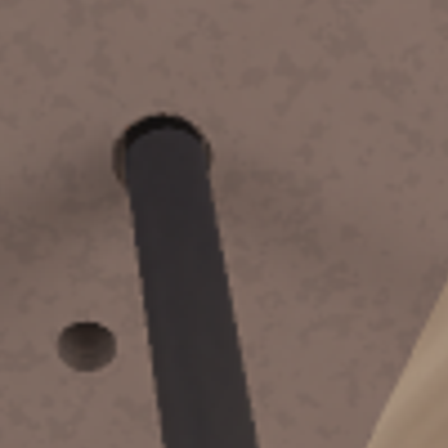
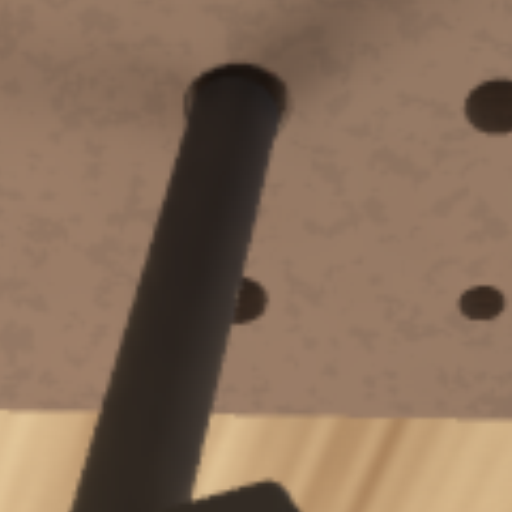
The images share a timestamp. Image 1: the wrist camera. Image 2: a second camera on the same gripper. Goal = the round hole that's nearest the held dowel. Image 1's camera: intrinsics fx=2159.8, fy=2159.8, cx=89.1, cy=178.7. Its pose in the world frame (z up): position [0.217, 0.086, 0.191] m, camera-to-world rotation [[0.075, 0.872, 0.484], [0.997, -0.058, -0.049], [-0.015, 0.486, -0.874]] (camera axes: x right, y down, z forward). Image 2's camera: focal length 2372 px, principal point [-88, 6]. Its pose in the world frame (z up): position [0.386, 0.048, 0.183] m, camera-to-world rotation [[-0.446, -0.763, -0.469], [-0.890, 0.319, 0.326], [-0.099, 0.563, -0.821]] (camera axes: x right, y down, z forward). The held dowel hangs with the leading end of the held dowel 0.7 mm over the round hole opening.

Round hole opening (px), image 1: [161, 157]
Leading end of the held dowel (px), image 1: [165, 160]
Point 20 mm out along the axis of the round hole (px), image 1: [165, 302]
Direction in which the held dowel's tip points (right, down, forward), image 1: [-0.07, -0.63, 0.77]
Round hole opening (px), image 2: [237, 106]
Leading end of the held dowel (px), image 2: [234, 115]
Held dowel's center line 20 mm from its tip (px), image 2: [193, 269]
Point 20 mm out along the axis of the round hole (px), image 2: [241, 298]
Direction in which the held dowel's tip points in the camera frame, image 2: [0.24, -0.44, 0.87]
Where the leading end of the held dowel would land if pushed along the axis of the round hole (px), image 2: [234, 108]
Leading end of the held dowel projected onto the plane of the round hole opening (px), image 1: [164, 156]
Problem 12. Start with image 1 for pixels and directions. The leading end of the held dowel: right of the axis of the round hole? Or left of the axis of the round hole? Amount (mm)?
0 mm
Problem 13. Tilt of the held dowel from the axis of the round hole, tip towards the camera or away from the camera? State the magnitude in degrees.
10 deg towards
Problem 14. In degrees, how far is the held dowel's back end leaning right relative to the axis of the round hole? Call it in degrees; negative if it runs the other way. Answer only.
5
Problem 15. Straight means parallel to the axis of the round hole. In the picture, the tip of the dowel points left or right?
left
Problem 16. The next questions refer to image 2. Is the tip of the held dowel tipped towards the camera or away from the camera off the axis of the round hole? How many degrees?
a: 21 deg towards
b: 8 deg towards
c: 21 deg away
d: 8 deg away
d
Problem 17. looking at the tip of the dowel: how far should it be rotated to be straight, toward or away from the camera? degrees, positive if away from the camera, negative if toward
-8°
